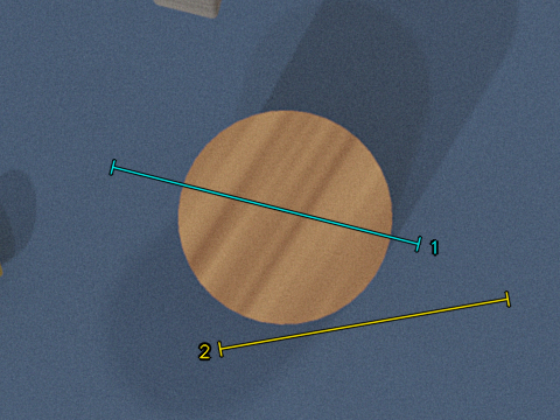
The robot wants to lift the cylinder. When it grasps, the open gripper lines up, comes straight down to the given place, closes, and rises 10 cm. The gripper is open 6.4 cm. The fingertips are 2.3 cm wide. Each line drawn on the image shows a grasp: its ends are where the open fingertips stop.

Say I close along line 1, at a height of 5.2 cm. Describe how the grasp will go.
The fingers miss it, and close on air.
